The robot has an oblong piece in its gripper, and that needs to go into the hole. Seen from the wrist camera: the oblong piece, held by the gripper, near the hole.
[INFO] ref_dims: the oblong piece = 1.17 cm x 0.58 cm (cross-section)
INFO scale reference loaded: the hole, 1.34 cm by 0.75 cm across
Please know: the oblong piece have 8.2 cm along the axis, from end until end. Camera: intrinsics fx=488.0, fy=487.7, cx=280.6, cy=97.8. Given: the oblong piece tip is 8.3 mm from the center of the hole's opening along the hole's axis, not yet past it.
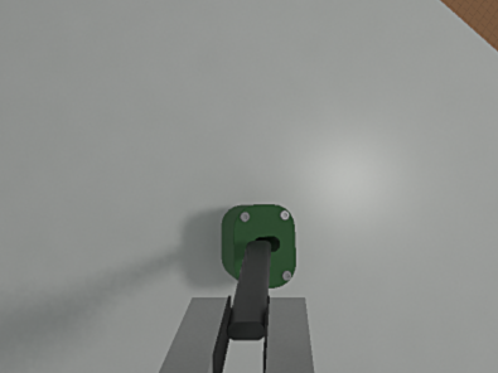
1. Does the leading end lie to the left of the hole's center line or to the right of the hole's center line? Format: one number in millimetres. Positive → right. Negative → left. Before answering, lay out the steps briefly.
Leading end at [258, 246], hole at [266, 244]
Gap along the axis ≈ 8.3 mm
Pushed straight in, it lands at [254, 245]
Its miss has a component of 11.8 px left
Scale that way ≈ 2.03 px/mm
Offset = 11.8 / 2.03 = 5.8 mm
Answer: -5.8
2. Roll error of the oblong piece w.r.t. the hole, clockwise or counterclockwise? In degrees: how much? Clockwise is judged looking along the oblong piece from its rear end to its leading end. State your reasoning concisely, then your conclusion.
Across its leading end, its midline runs from [246, 246] to [271, 246]
Matched to the hole, that would run from [246, 247] to [271, 246]
So it's rolled about 0°
Answer: 0 deg
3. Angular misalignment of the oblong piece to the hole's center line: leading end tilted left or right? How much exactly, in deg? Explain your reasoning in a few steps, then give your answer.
Leading end at [258, 246]
50 mm back along its center line: [252, 289]
If it were straight, that would be at [288, 257]
The difference has a component of 34.4 px left
At about 2.66 px/mm, that's 34.4 / 2.66 = 12.9 mm
Its rear end leans asin(12.9 / 50) = 15° that way, so its leading end points right
Answer: right, 15 deg
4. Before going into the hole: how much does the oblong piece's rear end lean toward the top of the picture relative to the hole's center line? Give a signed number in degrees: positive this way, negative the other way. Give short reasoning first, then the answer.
Leading end at [258, 246]
50 mm back along its center line: [252, 289]
If it were straight, that would be at [288, 257]
The difference has a component of 31.3 px toward the bottom of the picture
At about 2.89 px/mm, that's 31.3 / 2.89 = 10.8 mm
Its rear end leans asin(10.8 / 50) = 12° that way, so its leading end points toward the top of the picture
Answer: -12
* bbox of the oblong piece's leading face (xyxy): [246, 240, 271, 253]
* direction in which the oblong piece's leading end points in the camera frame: [0.00, 0.00, 1.00]
